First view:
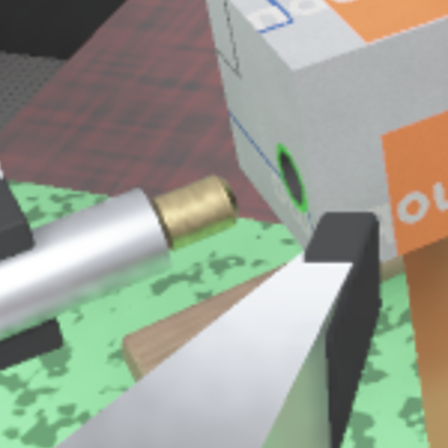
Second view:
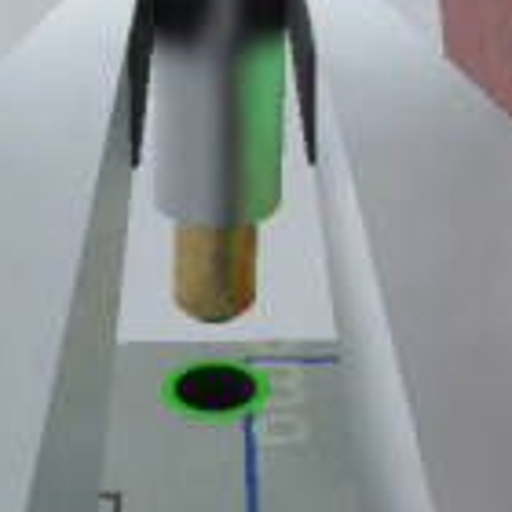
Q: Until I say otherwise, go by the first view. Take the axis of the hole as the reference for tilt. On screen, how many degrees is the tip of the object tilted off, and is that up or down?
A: 1.6°, up
